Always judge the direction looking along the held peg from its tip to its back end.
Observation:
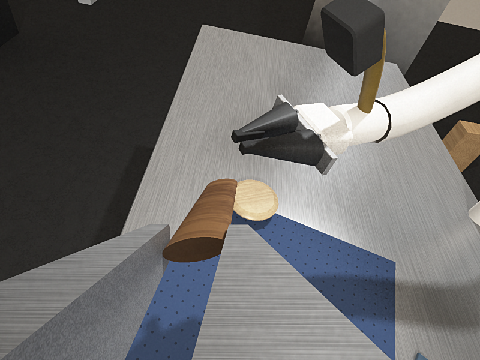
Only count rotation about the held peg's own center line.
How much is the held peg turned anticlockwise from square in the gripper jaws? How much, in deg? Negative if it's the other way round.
-9
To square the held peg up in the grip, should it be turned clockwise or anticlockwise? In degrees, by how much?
Anticlockwise, 9°
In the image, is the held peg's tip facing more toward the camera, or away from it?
Away
